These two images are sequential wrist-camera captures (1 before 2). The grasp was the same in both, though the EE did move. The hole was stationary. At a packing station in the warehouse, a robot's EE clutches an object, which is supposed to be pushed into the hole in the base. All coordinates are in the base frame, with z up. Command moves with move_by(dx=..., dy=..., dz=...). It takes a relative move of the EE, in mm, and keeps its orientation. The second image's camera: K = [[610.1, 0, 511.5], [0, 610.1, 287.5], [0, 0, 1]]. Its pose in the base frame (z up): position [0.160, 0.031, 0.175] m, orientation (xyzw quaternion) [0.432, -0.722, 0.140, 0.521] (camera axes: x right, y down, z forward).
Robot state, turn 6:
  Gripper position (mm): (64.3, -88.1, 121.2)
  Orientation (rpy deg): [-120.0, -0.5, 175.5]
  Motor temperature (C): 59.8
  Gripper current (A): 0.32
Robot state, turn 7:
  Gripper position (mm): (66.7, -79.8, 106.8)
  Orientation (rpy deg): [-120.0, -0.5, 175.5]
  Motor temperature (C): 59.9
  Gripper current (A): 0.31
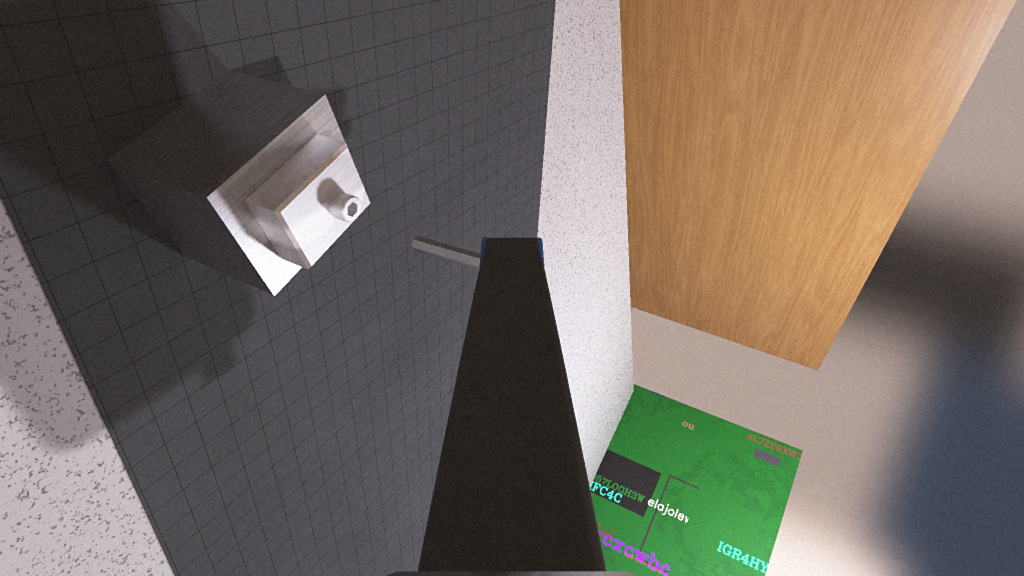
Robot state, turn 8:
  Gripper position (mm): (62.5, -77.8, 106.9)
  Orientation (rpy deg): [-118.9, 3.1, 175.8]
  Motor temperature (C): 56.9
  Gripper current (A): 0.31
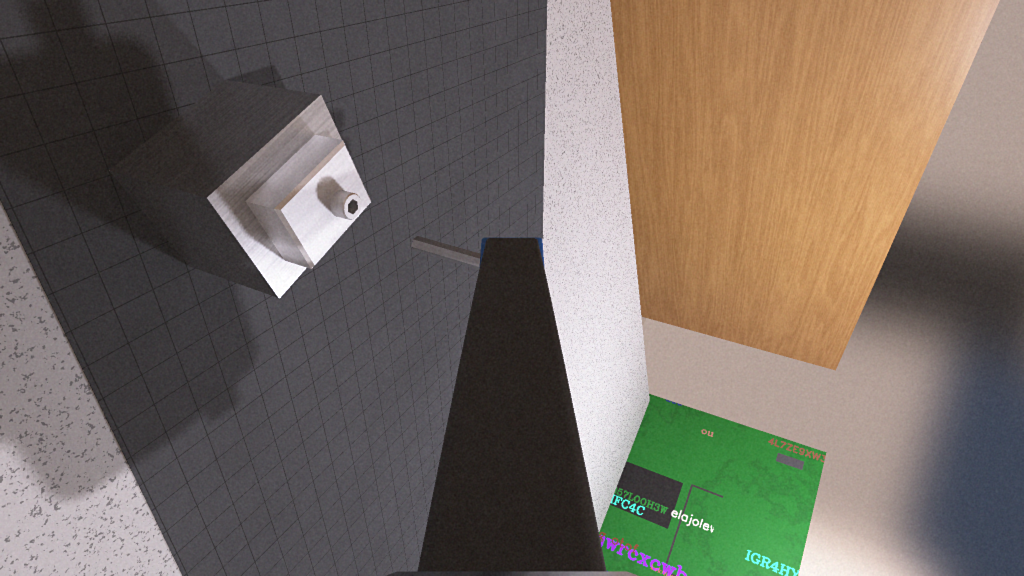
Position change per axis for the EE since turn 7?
(-4.2, 2.0, 0.1)

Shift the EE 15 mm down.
move_by(dx=0.0, dy=0.0, dz=-15.0)
